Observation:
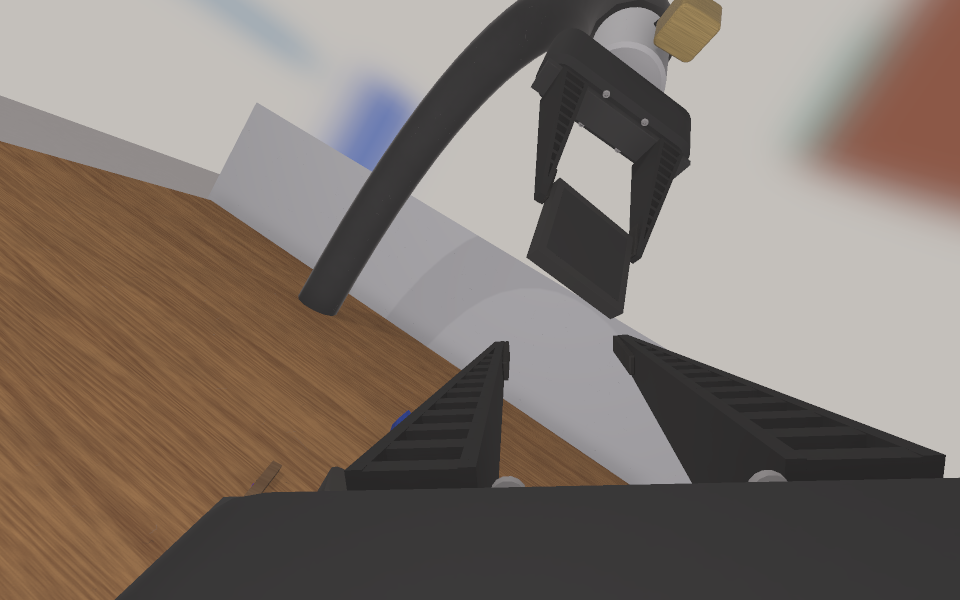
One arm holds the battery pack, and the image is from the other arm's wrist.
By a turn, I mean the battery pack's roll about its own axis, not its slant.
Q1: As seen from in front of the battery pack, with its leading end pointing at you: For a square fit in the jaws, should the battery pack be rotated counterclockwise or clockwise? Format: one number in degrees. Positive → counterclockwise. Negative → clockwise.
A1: 6

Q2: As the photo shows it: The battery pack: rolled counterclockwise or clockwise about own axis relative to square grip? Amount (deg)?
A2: clockwise, 6°
